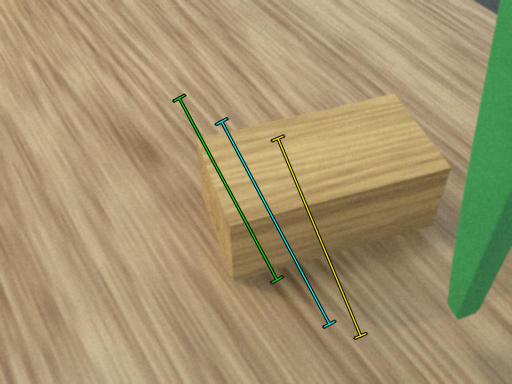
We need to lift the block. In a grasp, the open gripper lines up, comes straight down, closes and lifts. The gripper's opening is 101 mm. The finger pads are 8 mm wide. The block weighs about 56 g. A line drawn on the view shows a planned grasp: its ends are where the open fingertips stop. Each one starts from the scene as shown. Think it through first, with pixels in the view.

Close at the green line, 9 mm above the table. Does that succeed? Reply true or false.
Open fingertips: (179, 98) and (276, 279)
Way in: clear.
The fingers overlap it by 22 mm from their tips.
Width at the pads: 43 mm
Once gripped, the pads press on it about 10° from head-on.
Weight: about 56 g
Center of mass: (317, 183), 29 mm horizontally from the middle of where it's gripped
The pads can hold that.
Answer: true

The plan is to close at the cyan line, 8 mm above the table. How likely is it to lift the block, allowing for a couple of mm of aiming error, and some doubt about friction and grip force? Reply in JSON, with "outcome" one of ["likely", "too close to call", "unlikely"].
Open fingertips: (221, 121) and (329, 324)
Way in: clear.
The fingers overlap it by 22 mm from their tips.
Width at the pads: 40 mm
Once gripped, the pads press on it head-on.
Weight: about 56 g
Center of mass: (317, 183), 19 mm horizontally from the middle of where it's gripped
The pads can hold that.
Answer: {"outcome": "likely"}
